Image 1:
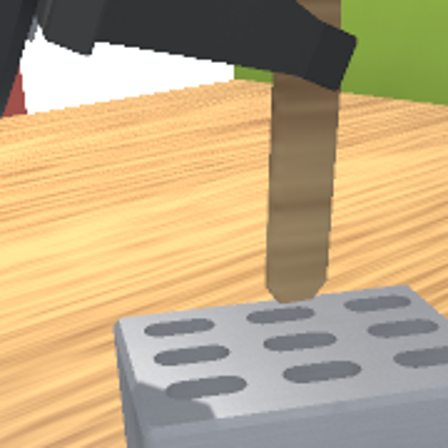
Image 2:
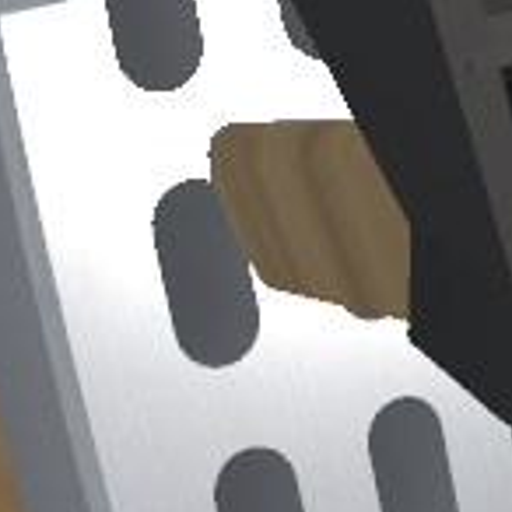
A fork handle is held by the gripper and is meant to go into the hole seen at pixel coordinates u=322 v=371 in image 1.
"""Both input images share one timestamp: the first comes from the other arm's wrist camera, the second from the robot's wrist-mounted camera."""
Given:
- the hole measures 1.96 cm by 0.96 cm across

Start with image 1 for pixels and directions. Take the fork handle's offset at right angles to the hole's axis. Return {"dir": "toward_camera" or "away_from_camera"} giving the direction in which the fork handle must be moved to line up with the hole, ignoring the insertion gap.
{"dir": "away_from_camera"}

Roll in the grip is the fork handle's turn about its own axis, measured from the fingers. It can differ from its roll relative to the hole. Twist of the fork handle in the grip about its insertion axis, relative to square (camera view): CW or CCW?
CCW

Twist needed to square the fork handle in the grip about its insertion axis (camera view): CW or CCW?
CW

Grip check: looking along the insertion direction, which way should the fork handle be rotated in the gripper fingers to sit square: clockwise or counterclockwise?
Clockwise

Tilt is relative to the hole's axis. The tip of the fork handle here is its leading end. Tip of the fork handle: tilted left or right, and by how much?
Left by 3°

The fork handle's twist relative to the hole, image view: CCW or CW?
CCW

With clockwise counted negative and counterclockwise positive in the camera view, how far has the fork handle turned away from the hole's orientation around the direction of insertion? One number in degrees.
+13°

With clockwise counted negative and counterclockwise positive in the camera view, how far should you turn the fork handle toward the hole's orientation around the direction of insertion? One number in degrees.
-13°

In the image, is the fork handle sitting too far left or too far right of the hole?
Left
